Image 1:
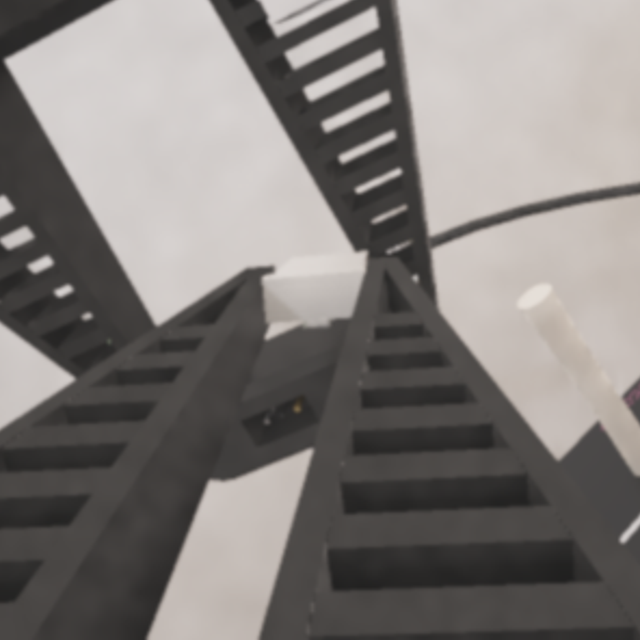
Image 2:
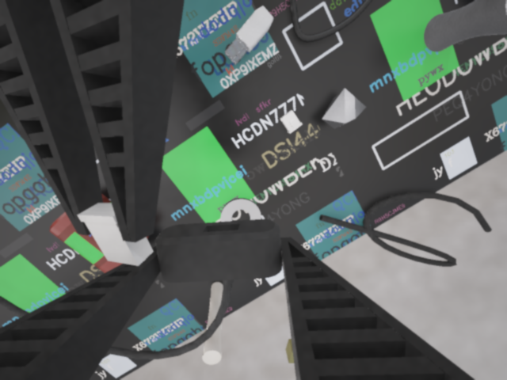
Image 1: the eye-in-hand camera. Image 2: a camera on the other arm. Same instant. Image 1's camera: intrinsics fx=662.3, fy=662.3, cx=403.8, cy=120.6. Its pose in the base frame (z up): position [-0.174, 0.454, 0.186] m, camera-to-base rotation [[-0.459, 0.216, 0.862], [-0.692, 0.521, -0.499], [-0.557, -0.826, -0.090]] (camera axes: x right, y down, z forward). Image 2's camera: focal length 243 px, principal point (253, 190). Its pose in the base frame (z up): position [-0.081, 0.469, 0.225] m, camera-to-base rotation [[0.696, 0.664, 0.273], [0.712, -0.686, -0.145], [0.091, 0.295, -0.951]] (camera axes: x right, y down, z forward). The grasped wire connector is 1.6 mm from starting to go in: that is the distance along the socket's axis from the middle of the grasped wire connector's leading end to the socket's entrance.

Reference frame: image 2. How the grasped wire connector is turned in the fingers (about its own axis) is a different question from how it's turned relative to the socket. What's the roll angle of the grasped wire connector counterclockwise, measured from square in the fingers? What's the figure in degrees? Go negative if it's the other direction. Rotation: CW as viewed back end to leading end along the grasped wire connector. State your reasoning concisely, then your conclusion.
Across its leading end, its midline runs from (122, 263) to (138, 250)
Square in the fingers, that would run from (122, 263) to (138, 250)
So it's rolled about 0°
Answer: 0
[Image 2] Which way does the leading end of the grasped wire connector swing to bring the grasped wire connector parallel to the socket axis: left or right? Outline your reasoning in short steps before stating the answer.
Leading end at (130, 256)
10 mm back along its center line: (114, 227)
If it were straight, that would be at (123, 222)
The difference has a component of 8.0 px left
At about 4.29 px/mm, that's 8.0 / 4.29 = 1.9 mm
Its back end leans asin(1.9 / 10) = 11° that way, so its leading end points right
Answer: Left
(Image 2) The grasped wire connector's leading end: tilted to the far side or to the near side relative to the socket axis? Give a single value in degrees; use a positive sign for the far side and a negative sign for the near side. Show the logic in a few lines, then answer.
Leading end at (130, 256)
10 mm back along its center line: (114, 227)
If it were straight, that would be at (123, 222)
The difference has a component of 2.1 px to the near side
At about 1.39 px/mm, that's 2.1 / 1.39 = 1.5 mm
Its back end leans asin(1.5 / 10) = 9° that way, so its leading end points to the far side
Answer: +9
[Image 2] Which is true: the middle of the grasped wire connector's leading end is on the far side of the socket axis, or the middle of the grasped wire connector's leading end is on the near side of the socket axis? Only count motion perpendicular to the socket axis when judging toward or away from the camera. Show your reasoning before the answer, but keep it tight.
Image 2: leading end at (130, 256), socket at (221, 227)
Image 1: leading end at (331, 271), socket at (280, 421)
Let g be the gap along the axis, d the offset away from image 2's camera, and s the offset to the right in image 2
s ≈ -28.0 mm
In image 2 it looks -4.3 mm out along the axis: 0.93 g + 0.36 d + 0.06 s = -4.3
In image 1 it looks 0.0 mm across the axis (right is positive): 0.93 d - 0.38 s = 0.0
Solving: g = 1.6 mm, d = -11.4 mm
Answer: Near side
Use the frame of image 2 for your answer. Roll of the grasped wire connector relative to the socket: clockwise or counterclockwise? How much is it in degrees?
21° clockwise
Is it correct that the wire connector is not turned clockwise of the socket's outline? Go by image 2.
No
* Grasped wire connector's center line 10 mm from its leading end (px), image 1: (321, 287)
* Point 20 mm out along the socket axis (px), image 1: (247, 517)
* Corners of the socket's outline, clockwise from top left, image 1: (240, 421), (303, 394), (320, 422), (257, 448)
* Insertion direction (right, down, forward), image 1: [0.05, -0.23, 0.97]
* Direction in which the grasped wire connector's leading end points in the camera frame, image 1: [0.04, 0.01, 1.00]
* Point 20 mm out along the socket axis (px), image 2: (214, 172)
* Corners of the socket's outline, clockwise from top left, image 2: (206, 225), (239, 223), (238, 229), (202, 232)
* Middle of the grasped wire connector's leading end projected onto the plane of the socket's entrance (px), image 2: (131, 261)
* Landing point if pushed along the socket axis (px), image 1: (332, 267)
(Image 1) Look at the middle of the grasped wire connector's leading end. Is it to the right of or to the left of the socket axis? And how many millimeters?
0.1 mm right
